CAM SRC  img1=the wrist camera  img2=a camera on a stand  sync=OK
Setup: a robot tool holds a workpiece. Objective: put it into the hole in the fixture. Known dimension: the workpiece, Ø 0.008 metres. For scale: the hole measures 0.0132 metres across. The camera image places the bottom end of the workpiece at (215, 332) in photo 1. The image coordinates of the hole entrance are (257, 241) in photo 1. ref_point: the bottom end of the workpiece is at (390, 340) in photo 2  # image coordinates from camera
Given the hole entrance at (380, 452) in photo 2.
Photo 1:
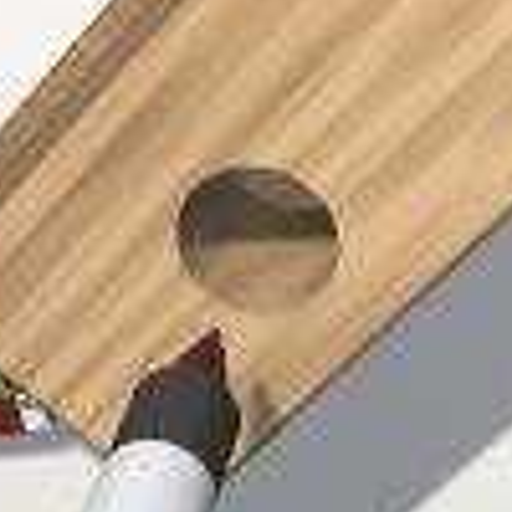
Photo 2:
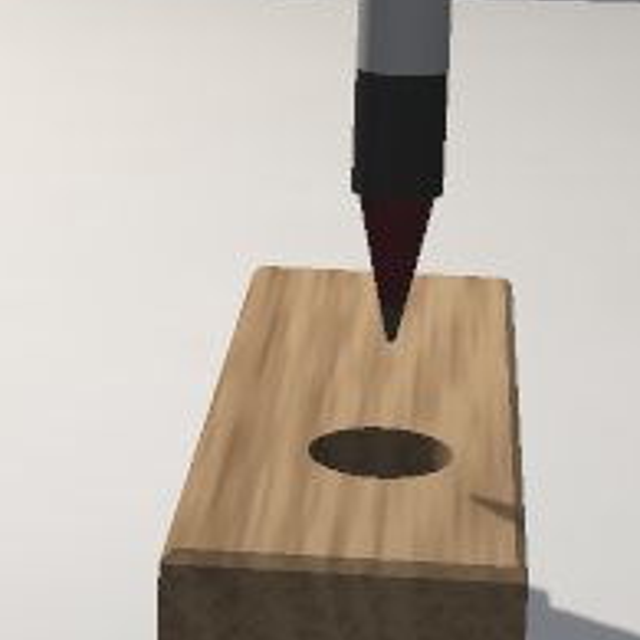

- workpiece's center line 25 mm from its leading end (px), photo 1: (155, 494)
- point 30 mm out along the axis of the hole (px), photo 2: (393, 130)
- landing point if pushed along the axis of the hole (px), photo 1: (238, 270)
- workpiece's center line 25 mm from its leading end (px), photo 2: (402, 64)
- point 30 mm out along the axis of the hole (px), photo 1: (194, 415)
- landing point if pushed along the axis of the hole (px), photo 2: (385, 464)

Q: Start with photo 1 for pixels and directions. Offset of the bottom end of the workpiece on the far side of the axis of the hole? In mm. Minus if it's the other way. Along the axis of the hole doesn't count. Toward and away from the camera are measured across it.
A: 3

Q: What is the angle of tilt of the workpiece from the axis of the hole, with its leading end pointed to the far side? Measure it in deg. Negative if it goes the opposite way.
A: 0.0

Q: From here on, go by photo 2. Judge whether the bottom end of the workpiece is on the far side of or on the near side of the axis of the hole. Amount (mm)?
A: near side, 3 mm

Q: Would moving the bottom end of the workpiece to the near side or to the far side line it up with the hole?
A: far side
